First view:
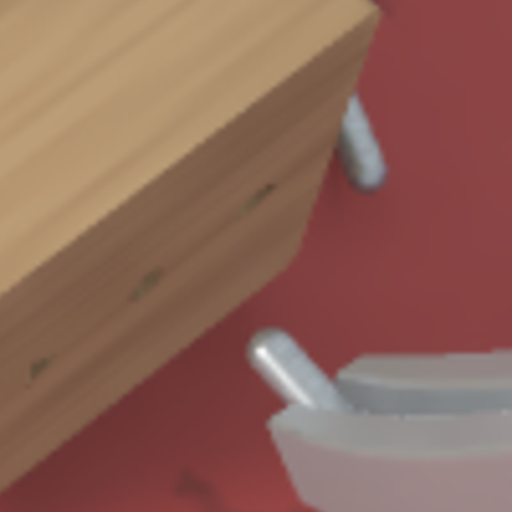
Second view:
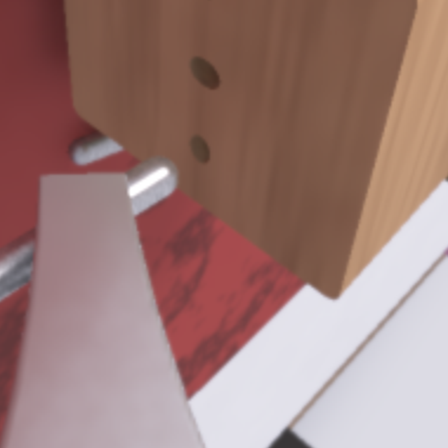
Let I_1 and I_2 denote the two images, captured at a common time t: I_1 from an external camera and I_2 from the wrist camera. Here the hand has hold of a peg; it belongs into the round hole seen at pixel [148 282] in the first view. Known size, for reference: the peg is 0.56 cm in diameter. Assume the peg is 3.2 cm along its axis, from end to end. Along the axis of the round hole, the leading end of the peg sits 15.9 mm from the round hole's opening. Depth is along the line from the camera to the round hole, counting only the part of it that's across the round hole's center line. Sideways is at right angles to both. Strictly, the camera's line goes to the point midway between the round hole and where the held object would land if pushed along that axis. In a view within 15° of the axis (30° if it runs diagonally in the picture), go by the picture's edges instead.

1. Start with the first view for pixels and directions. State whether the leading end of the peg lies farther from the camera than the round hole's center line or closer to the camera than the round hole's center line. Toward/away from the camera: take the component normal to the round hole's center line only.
Closer
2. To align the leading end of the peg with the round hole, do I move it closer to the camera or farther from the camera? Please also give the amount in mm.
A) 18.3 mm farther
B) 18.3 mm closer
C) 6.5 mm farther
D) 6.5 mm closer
C
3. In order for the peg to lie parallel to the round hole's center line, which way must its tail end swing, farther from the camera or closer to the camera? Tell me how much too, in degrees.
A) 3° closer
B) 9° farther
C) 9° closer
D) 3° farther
C
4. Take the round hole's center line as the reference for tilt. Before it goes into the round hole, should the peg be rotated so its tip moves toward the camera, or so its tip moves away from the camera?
It should be rotated so its tip moves away from the camera.
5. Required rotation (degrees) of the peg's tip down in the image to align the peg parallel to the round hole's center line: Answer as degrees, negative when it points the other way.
+5
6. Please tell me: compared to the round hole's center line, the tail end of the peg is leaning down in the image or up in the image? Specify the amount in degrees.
5° down
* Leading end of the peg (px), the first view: x=255, y=334
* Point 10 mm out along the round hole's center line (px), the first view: x=206, y=337
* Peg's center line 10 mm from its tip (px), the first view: x=312, y=397
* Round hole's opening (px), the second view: x=204, y=73
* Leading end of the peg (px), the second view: x=173, y=166
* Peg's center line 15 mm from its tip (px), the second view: x=85, y=221
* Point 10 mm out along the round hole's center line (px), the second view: x=160, y=110
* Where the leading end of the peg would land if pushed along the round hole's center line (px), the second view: x=245, y=102
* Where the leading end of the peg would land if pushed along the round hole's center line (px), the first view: x=161, y=247
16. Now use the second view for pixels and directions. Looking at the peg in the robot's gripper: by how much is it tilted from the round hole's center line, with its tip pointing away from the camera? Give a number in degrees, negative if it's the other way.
-5
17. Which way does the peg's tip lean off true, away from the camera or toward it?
Toward
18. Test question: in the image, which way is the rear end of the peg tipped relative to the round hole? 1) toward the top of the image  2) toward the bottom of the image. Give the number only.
1
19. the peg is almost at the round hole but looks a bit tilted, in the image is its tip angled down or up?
its tip is angled down.
